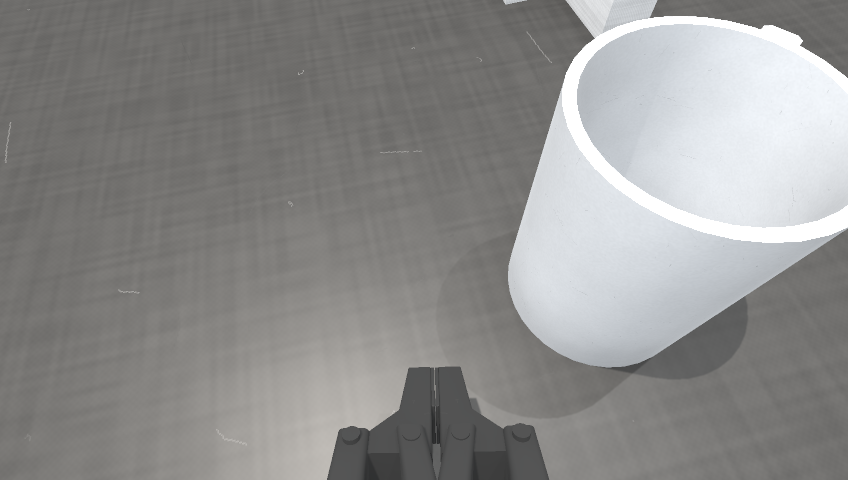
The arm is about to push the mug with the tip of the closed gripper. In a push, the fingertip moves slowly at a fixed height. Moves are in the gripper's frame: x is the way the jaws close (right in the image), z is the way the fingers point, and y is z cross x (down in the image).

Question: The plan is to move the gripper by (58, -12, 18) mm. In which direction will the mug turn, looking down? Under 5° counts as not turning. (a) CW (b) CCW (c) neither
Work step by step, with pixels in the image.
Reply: The push goes from (434, 385) to (606, 316).
In the image, it goes mostly right.
The center of mass is at (640, 218). Projected to the push's height, it's at (629, 233).
The push's line passes below the center of mass.
Pushing right, below the center of mass, turns it counterclockwise.
Answer: b
